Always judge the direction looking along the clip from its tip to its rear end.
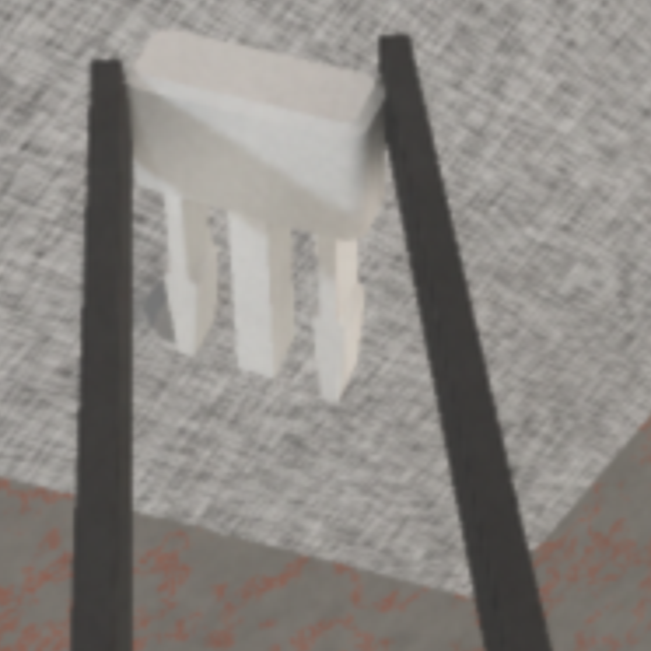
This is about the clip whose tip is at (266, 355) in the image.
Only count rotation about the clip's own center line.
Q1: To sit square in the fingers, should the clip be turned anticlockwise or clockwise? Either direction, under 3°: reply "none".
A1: clockwise
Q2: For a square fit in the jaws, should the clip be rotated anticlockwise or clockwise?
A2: clockwise
